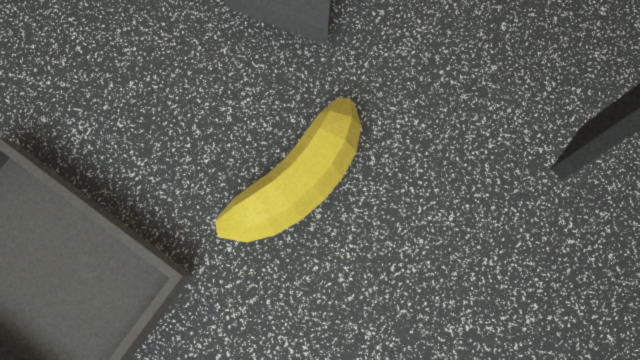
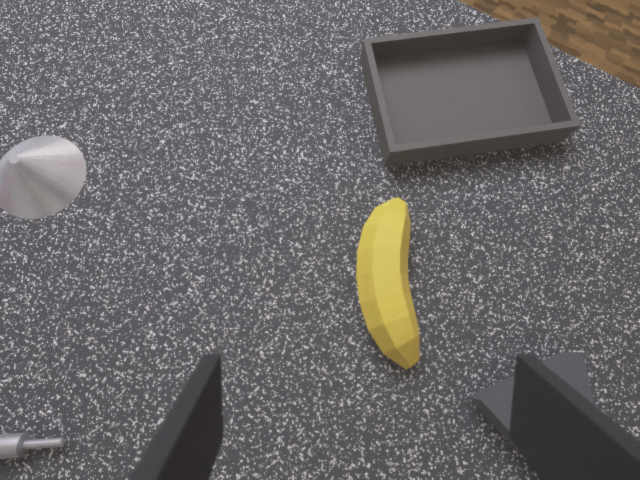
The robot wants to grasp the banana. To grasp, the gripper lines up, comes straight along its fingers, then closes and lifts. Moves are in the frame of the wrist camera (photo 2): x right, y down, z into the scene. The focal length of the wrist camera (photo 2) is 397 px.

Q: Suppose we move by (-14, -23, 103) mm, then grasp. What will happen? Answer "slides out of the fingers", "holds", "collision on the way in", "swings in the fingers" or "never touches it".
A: collision on the way in

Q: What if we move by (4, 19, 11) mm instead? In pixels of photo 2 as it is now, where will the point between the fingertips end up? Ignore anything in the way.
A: (376, 445)

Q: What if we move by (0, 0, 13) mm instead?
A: (362, 378)

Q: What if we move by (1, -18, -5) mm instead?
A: (375, 333)
